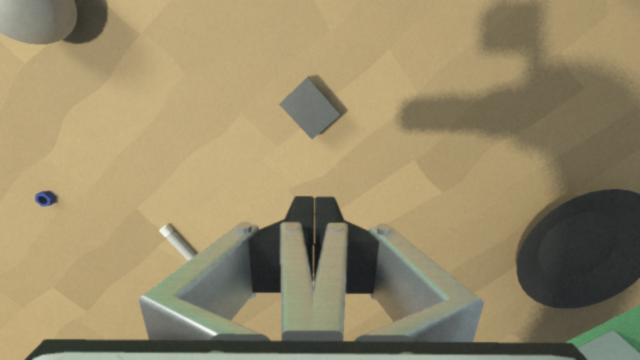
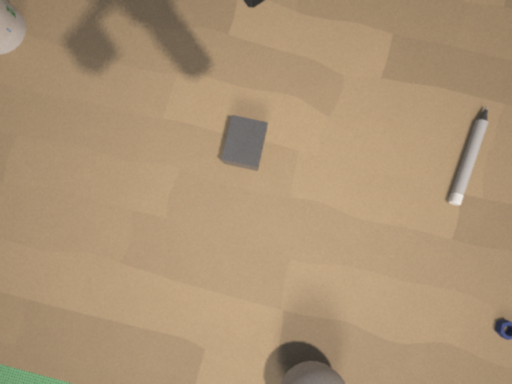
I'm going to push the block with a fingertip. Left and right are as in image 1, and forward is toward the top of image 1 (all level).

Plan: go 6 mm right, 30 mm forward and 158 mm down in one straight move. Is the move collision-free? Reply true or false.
true
